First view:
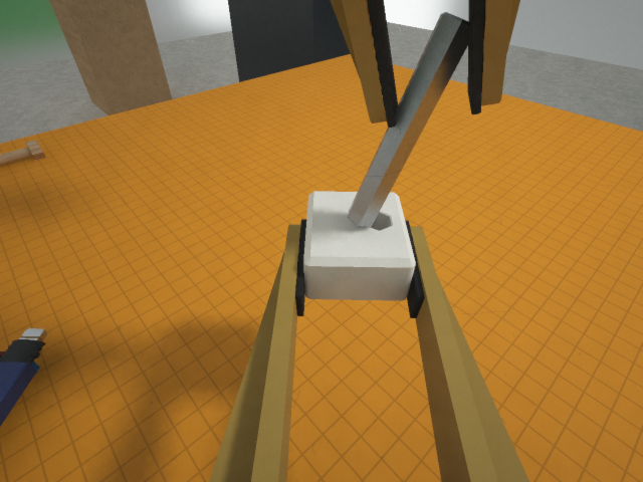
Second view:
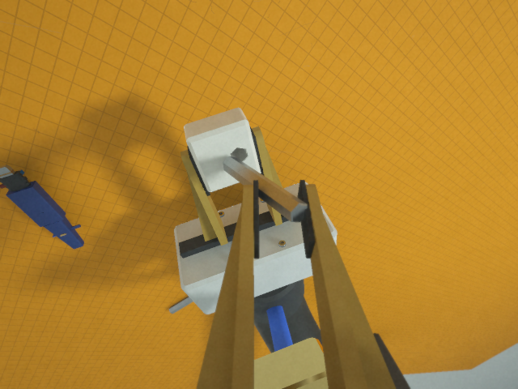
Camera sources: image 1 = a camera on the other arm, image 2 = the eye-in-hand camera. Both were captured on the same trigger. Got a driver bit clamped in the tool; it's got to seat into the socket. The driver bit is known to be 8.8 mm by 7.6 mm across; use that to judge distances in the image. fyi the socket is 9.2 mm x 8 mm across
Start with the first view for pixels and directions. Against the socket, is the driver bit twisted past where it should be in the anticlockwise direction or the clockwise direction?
clockwise
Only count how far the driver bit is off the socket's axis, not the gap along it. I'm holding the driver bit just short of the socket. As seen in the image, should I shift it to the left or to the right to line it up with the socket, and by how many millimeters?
To the right, 5.5 mm
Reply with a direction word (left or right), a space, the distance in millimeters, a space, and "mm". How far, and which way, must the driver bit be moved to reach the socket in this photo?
right 5.5 mm
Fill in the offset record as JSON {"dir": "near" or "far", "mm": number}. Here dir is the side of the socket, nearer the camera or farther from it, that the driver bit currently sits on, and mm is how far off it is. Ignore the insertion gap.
{"dir": "near", "mm": 2.6}
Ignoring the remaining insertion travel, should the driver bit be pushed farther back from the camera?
Yes.
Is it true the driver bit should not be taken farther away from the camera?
No
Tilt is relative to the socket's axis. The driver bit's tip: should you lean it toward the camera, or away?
away
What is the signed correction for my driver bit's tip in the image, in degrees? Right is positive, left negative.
18°
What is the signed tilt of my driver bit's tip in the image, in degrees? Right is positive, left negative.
-18°
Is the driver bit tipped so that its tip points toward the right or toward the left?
Its tip points toward the left.
